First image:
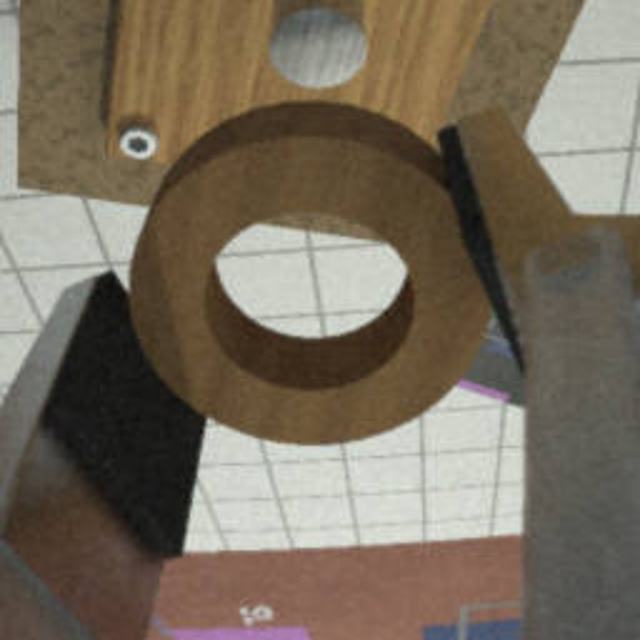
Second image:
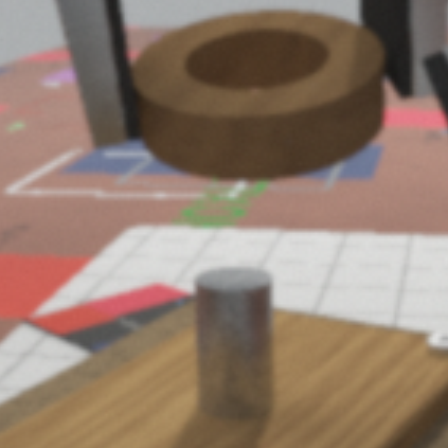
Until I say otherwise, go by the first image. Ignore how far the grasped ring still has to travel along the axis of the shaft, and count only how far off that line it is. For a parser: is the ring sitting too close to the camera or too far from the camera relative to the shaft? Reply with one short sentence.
It is too far from the camera.
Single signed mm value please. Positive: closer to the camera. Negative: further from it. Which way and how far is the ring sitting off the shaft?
-13.8
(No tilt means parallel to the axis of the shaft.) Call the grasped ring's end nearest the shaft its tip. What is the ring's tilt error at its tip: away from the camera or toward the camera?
The tip is off by 18° away from the camera.
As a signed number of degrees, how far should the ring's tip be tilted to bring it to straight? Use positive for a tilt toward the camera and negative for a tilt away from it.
+18°
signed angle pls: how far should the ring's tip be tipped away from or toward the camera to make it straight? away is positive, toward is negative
-18°
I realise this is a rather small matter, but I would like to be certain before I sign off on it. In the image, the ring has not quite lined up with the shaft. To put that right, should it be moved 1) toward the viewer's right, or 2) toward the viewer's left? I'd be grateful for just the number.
1
